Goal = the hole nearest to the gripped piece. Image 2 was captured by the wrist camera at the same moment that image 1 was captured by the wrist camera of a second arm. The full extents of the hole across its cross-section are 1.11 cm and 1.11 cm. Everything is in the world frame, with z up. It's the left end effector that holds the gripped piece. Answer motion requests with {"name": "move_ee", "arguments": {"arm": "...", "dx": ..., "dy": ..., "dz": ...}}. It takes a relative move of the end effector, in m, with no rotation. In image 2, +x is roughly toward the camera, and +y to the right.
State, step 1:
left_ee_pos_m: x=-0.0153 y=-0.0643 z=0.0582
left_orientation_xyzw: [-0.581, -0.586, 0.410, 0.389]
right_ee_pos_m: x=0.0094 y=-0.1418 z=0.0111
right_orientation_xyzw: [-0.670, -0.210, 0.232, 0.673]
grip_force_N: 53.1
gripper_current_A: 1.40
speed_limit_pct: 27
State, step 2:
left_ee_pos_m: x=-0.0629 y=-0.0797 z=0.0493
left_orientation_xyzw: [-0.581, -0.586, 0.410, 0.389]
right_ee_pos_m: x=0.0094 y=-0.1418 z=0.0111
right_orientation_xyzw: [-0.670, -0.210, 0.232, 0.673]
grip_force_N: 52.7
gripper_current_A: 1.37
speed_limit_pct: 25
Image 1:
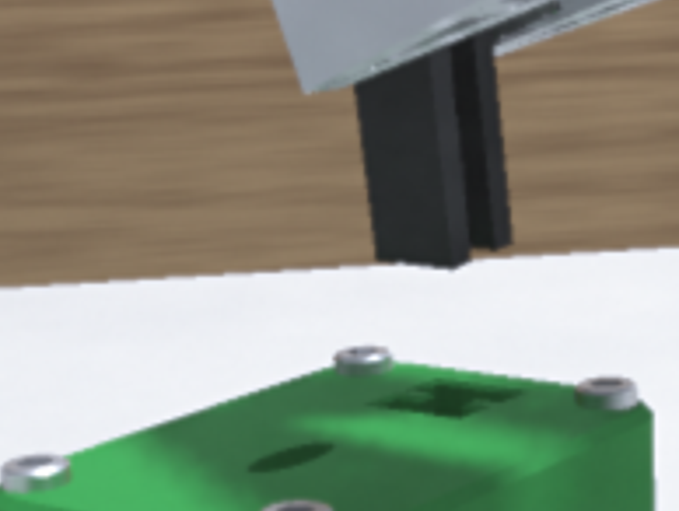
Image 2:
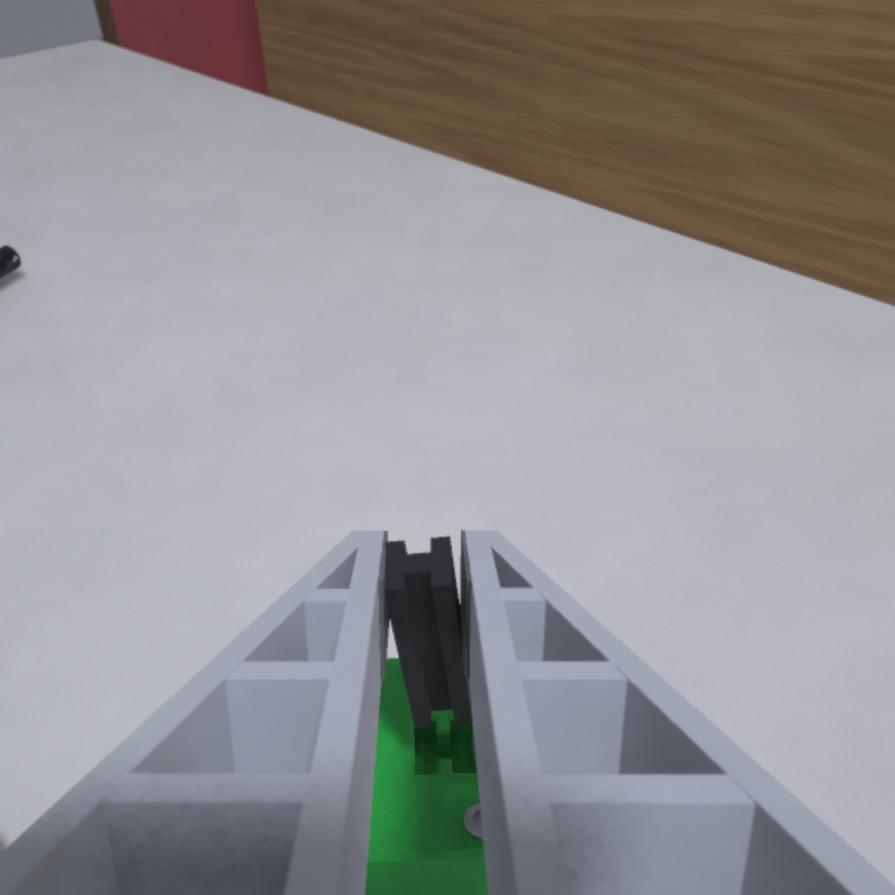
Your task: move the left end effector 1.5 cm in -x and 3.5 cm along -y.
{"name": "move_ee", "arguments": {"arm": "left", "dx": -0.0150, "dy": -0.0350, "dz": 0.0000}}

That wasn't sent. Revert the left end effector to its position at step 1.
{"name": "move_ee", "arguments": {"arm": "left", "dx": 0.0476, "dy": 0.0154, "dz": 0.0089}}
